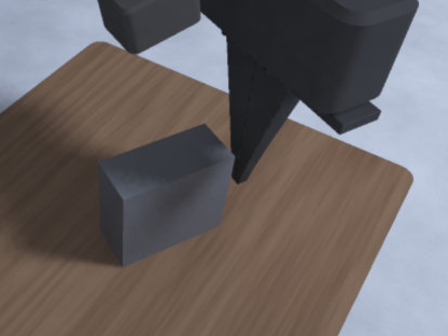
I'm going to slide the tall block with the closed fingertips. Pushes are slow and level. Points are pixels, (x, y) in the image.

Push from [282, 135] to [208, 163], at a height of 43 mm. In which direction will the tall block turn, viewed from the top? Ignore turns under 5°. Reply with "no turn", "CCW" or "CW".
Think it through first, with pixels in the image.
In the image, it goes mostly left.
The center of mass is at [163, 196]. Projected to the push's height, it's at [164, 180].
The push's line passes through the center of mass.
Pushing left, through the center of mass, slides it with almost no turn.
Answer: no turn
